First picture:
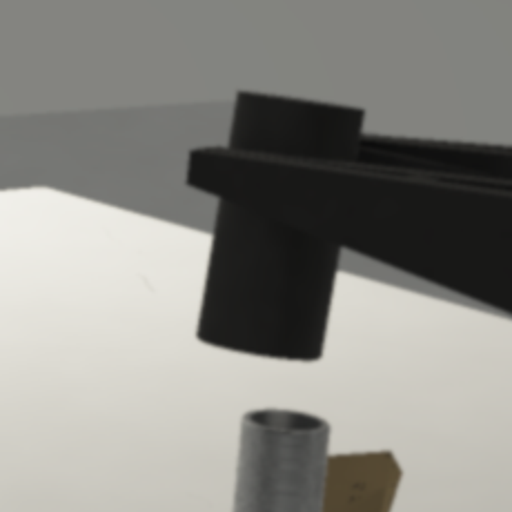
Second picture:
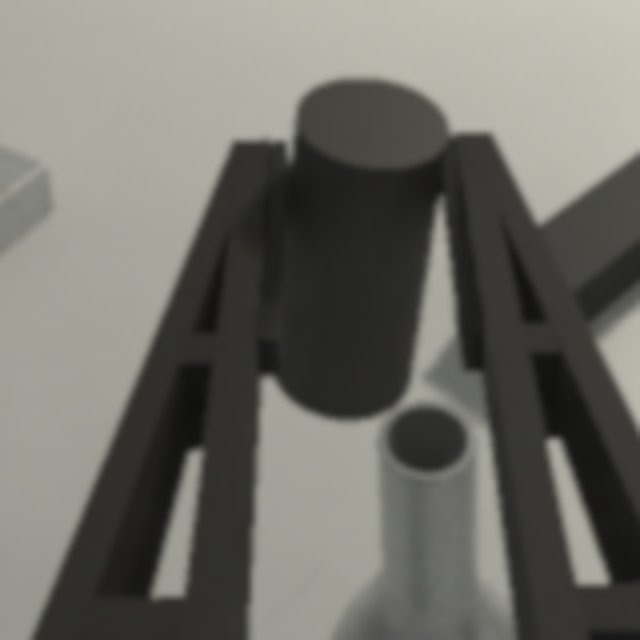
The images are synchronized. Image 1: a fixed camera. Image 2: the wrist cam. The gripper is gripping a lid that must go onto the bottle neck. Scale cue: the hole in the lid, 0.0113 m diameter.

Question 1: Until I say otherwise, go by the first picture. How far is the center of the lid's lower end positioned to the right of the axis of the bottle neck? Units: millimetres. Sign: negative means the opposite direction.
-4

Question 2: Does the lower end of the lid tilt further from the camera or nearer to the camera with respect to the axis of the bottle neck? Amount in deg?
nearer, 7°

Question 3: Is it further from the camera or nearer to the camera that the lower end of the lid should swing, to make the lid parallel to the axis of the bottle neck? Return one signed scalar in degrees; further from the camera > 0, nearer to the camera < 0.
7

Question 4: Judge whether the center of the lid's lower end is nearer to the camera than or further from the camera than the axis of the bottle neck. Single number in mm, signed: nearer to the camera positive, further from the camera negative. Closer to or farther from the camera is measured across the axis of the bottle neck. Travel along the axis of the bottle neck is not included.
8

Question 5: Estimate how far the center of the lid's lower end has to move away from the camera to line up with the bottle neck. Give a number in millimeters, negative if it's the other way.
8

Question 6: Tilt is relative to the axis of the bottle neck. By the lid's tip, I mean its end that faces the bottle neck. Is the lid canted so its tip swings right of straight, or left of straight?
Left

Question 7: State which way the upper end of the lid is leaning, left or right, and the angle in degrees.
Right, 4 degrees
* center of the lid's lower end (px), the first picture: (258, 348)
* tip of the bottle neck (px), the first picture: (286, 420)
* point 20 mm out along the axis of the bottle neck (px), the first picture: (302, 258)
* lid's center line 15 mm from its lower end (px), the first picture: (279, 222)
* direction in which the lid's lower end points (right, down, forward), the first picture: [-0.14, 0.98, 0.13]
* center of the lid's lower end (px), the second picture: (340, 366)
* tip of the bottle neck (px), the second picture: (427, 438)
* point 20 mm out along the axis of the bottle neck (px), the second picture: (423, 283)
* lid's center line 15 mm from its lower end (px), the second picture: (356, 244)
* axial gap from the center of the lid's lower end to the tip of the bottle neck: 10 mm
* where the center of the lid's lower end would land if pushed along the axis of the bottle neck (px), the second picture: (344, 444)
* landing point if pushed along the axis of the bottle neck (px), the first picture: (249, 434)
